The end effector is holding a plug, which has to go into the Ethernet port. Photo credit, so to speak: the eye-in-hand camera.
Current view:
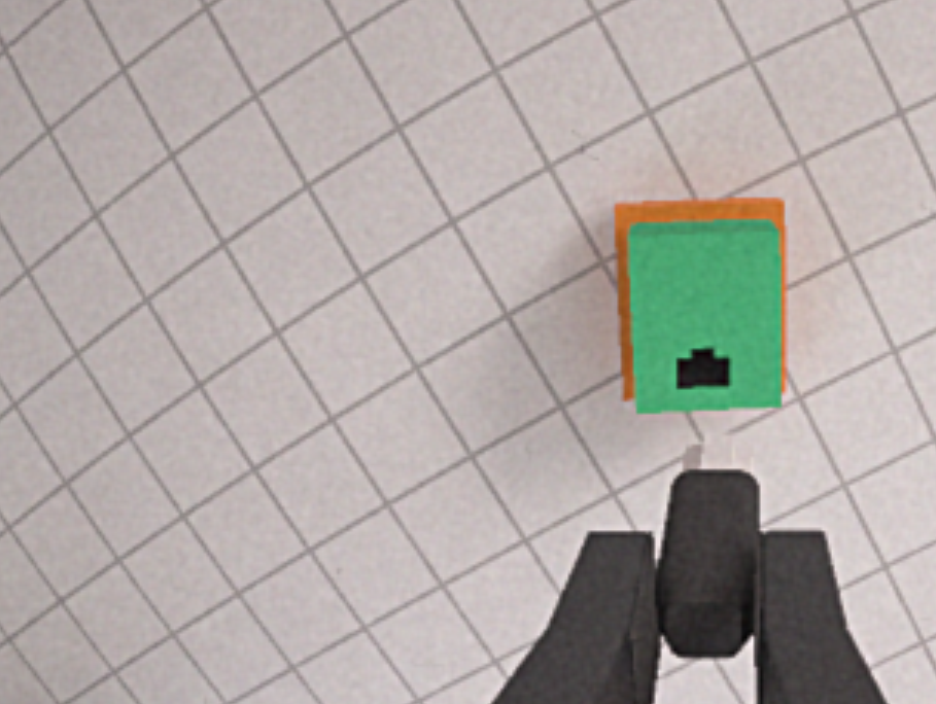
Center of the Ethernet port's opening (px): (703, 372)
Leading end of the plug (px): (720, 461)
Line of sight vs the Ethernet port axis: 15 degrees
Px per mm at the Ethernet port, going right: 4.5
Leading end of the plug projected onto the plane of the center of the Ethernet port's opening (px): (705, 375)

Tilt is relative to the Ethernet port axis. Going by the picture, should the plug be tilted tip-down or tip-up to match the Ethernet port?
tip-down

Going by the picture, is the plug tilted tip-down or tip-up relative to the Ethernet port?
tip-up

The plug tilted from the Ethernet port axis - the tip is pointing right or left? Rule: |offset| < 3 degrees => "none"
Right

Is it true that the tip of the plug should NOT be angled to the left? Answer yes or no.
no

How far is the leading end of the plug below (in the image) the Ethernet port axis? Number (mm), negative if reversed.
0.5
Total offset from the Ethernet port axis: 0.7 mm
